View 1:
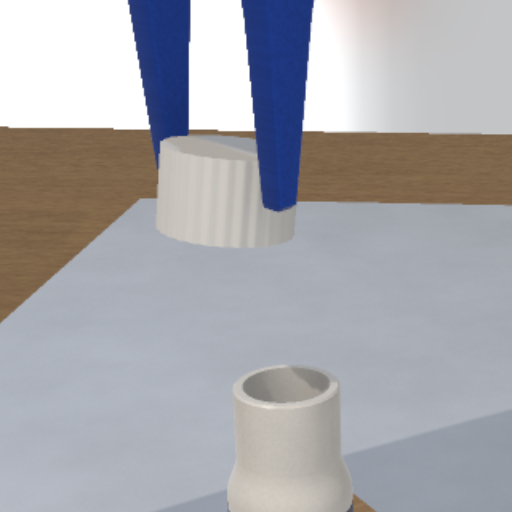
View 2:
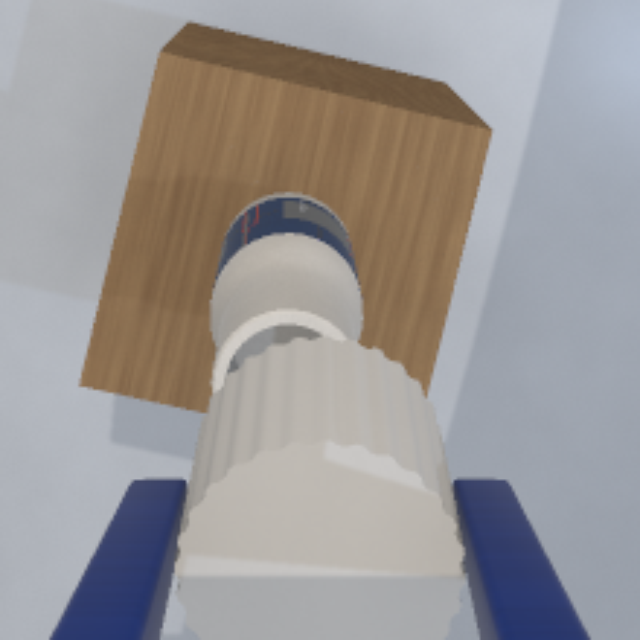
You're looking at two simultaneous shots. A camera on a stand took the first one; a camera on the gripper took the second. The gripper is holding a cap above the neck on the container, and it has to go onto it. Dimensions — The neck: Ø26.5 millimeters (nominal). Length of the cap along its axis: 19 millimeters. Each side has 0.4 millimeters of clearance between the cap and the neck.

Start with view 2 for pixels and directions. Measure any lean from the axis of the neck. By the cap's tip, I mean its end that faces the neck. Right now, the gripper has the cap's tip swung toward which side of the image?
Right
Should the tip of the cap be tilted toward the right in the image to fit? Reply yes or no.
no
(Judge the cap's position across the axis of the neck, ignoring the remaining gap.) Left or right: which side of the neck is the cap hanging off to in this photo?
right
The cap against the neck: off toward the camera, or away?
toward the camera
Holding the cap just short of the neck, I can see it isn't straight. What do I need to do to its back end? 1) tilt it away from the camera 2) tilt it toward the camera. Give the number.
2
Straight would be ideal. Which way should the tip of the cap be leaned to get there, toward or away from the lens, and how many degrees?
Away from the lens, 6.5°
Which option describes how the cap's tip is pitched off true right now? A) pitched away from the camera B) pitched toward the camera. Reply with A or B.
B
